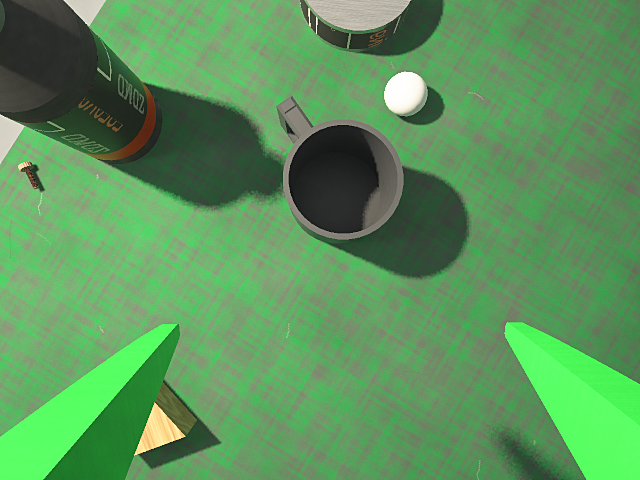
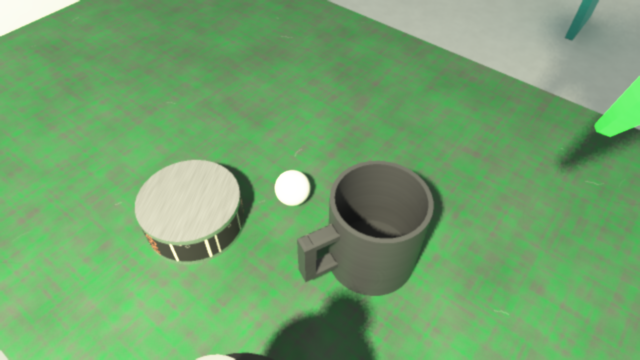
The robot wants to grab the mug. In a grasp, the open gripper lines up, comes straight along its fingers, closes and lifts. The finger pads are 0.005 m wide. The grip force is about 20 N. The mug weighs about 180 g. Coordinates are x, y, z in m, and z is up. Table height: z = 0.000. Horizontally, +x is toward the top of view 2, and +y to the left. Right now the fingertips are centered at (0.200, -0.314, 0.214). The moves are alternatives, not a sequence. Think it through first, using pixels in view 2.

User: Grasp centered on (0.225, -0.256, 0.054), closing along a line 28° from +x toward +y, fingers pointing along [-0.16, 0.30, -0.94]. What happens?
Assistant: Open fingertips: (356, 165) and (431, 262)
Their height above the table: 0.054 m
Way in: clear.
The fingers overlap it by 0.027 m from their tips.
Width at the pads: 0.067 m
Once gripped, the pads press on it about 20° from head-on.
Weight: about 180 g
Center of mass: (368, 236)
The pads can hold that.
Answer: It's held firmly, and lifts cleanly.

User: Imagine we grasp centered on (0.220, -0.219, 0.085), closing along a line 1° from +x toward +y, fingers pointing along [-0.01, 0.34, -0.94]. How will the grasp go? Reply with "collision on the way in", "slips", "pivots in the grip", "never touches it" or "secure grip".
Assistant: Open fingertips: (341, 138) and (349, 254)
Their height above the table: 0.085 m
Way in: clear.
Between the pads: nothing. They close 0.006 m short of it.
Answer: never touches it

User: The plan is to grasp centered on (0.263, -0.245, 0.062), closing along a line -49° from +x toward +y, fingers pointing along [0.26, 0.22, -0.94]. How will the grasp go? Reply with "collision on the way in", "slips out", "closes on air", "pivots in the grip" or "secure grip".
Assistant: Open fingertips: (325, 199) and (416, 136)
Their height above the table: 0.062 m
Way in: a finger hits the mug at (330, 194).
Answer: collision on the way in

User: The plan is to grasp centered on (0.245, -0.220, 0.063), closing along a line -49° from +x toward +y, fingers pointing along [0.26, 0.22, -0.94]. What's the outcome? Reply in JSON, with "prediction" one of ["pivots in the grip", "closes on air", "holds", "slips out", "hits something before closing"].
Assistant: Open fingertips: (291, 217) and (389, 151)
Their height above the table: 0.063 m
Way in: clear.
The fingers overlap it by 0.017 m from their tips.
They meet a corner or a slope.
That's too steep for friction to hold.
Answer: {"prediction": "slips out"}
